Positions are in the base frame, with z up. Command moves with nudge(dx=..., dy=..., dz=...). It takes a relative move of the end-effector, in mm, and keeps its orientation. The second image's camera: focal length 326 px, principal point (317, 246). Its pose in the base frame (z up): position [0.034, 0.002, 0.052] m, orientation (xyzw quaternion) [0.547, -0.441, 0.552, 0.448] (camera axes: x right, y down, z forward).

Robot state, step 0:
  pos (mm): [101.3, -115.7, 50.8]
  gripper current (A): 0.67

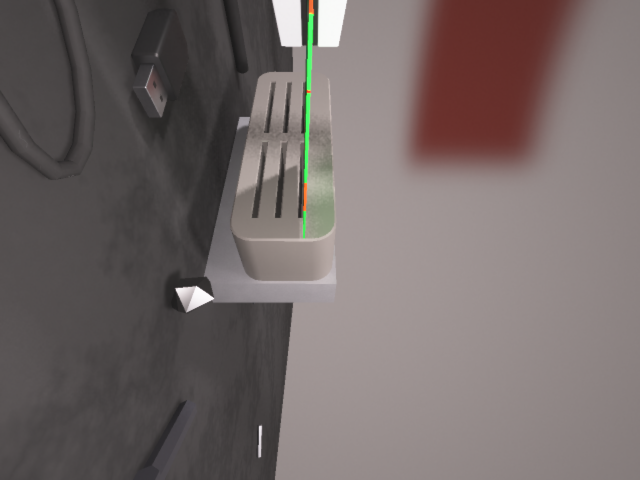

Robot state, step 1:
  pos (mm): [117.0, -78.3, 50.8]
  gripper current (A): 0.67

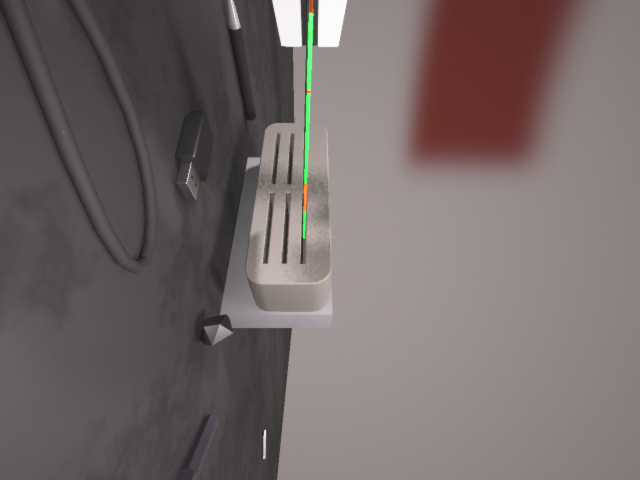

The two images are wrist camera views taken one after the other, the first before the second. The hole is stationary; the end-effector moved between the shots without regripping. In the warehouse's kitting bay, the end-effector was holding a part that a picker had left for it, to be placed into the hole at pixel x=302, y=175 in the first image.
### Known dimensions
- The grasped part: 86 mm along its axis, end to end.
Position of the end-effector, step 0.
[101.3, -115.7, 50.8]
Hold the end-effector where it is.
nudge(dx=0.0, dy=0.0, dz=0.0)
